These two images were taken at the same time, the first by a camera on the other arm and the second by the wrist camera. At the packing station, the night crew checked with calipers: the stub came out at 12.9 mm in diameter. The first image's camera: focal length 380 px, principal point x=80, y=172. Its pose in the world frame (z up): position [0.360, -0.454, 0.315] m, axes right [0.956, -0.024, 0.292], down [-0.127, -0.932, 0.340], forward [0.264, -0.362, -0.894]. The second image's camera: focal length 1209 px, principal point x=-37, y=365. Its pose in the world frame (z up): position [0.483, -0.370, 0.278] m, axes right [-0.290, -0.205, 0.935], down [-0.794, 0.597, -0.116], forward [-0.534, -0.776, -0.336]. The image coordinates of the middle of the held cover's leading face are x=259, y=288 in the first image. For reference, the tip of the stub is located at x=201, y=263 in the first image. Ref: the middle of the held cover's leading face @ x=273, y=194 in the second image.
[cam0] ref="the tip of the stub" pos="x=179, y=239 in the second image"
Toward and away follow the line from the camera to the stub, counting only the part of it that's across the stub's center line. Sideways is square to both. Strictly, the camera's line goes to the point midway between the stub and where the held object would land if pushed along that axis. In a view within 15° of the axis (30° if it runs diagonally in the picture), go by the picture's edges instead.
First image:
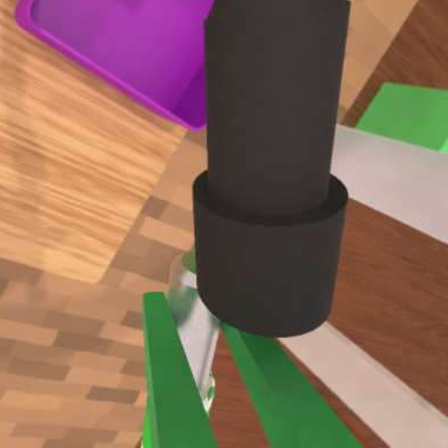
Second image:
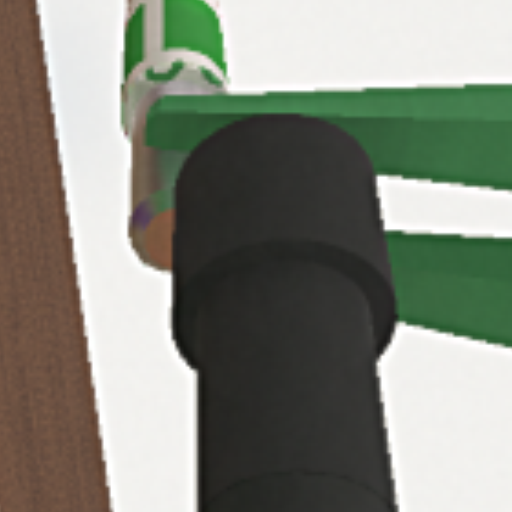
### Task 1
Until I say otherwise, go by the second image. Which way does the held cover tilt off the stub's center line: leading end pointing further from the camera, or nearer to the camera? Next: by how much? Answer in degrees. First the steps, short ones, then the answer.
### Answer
If it were straight, the held cover would be seen about 28° from end-on
It's seen about 38° from end-on
Its rear end leans 38 - 28 = 10° further from the camera, so its leading end points nearer to the camera
=> nearer, 10°

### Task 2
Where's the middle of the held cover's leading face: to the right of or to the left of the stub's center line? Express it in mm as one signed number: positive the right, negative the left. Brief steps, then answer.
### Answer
Leading end at x=273, y=194, stub at x=179, y=239
Gap along the axis ≈ 2.1 mm
Pushed straight on, it lands at x=271, y=186
Its miss has a component of 97.1 px to the right
Scale that way ≈ 8.21 px/mm
Offset = 97.1 / 8.21 = 11.8 mm
=> 11.8

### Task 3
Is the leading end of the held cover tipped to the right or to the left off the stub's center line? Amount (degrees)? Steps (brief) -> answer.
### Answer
Leading end at x=273, y=194
30 mm back along its center line: x=284, y=371
If it were straight, that would be at x=296, y=334
The difference has a component of 13.2 px to the left
At about 10.09 px/mm, that's 13.2 / 10.09 = 1.3 mm
Its rear end leans asin(1.3 / 30) = 2° that way, so its leading end points to the right
=> right, 2°

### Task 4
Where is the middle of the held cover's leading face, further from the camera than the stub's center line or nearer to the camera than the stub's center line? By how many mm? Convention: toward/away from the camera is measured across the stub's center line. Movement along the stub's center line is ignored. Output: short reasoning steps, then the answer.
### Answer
The second image: leading end at x=273, y=194, stub at x=179, y=239
The first image: leading end at x=259, y=288, stub at x=201, y=263
Let g be the gap along the axis, d the offset away from the second image's camera, and s the offset to the right in the second image
s ≈ 11.8 mm
In the second image it looks -4.8 mm out along the axis: 0.5 g + 0.86 d - 0.07 s = -4.8
In the first image it looks -2.3 mm out along the axis: 0.8 g - 0.33 d - 0.5 s = -2.3
Solving: g = 2.1 mm, d = -5.8 mm
=> nearer, 5.8 mm
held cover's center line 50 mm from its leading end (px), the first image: x=271, y=18
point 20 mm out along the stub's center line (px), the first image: x=215, y=183
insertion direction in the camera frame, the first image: [0.00, 0.90, 0.43]
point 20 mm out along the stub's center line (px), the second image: x=181, y=327
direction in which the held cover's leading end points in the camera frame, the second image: [0.14, -0.71, 0.69]
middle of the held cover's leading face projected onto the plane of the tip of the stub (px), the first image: x=257, y=296
